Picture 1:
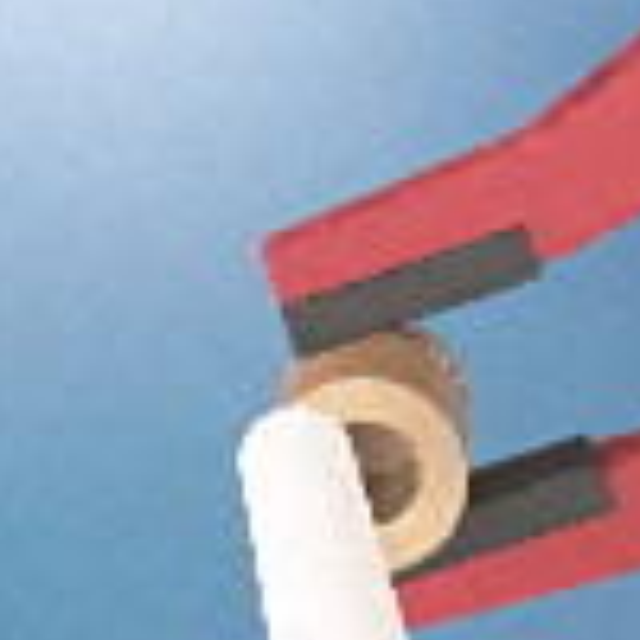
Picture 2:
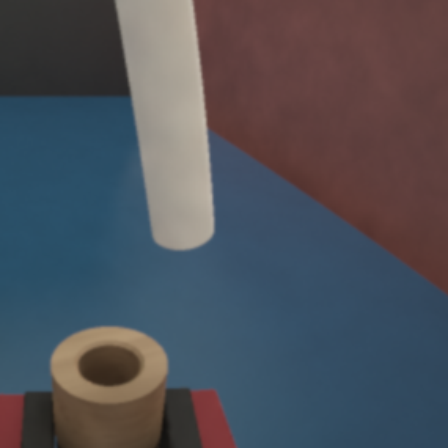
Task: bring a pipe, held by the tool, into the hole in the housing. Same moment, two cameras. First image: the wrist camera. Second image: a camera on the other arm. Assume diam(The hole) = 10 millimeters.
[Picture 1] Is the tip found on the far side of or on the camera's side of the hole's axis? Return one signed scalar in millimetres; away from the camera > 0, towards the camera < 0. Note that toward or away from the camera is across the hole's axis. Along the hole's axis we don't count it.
-8
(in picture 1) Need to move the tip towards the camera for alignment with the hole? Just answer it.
no
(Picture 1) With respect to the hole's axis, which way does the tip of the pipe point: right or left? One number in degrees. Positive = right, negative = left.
-11
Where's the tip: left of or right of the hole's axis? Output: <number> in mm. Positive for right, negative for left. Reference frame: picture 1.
-6
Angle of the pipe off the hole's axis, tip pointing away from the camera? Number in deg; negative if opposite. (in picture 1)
-5
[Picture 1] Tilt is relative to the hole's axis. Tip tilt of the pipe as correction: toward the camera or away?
As correction, the tip should be tilted 5° away from the camera.
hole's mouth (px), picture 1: (363, 478)
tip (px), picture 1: (296, 458)
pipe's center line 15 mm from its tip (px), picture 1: (316, 546)
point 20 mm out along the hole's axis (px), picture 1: (351, 558)
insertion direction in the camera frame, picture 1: [0.05, -0.21, 0.98]
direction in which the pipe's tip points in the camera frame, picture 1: [-0.13, -0.32, 0.94]
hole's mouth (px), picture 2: (109, 362)
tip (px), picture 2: (183, 230)
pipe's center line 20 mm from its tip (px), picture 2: (167, 98)
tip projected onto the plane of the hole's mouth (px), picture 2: (172, 355)
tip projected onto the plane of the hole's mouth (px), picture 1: (316, 375)
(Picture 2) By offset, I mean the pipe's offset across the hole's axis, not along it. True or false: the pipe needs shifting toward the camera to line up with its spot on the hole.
True
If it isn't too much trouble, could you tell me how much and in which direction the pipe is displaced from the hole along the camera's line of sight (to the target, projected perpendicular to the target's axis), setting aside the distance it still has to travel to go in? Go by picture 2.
2 mm away from the camera
